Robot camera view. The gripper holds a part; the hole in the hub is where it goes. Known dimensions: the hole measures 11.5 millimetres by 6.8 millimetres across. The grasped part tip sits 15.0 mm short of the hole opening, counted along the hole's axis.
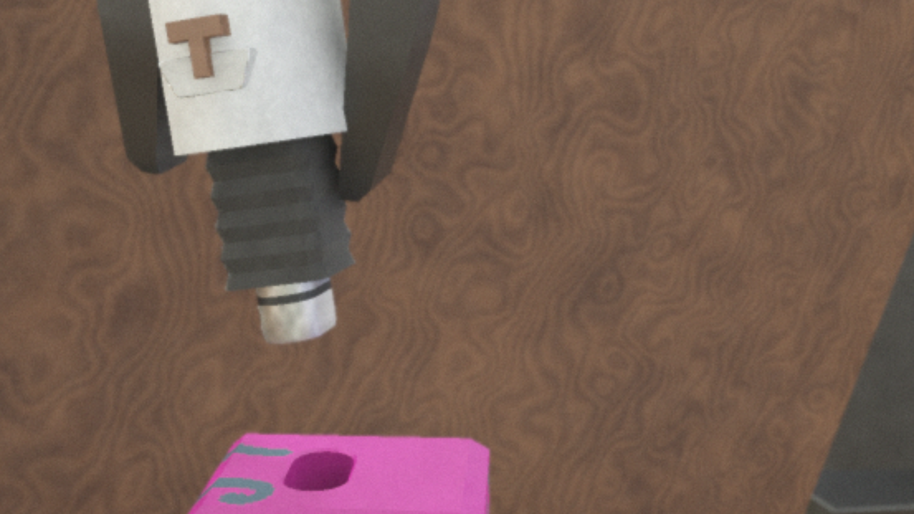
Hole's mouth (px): (319, 468)
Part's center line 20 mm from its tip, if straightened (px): (295, 142)
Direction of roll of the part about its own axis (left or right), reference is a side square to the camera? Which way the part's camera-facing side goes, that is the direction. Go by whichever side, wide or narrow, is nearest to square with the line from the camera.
Left
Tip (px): (301, 332)
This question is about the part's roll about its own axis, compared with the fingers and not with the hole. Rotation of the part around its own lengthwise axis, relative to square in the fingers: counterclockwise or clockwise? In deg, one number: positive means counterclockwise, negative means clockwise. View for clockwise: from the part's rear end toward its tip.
-1
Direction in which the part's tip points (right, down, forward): [0.14, 0.98, 0.13]
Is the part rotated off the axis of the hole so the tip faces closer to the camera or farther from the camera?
Closer
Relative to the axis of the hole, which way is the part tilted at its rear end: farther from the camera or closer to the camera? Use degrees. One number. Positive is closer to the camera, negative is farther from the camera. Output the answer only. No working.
-7
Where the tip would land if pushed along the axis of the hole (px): (305, 467)
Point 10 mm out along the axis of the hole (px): (316, 379)
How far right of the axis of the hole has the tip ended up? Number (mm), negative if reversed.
-1.5
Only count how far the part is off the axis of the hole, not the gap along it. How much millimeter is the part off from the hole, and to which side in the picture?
1.5 mm to the left
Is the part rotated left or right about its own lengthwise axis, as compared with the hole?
Left
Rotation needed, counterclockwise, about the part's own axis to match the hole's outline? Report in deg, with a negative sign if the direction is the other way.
7
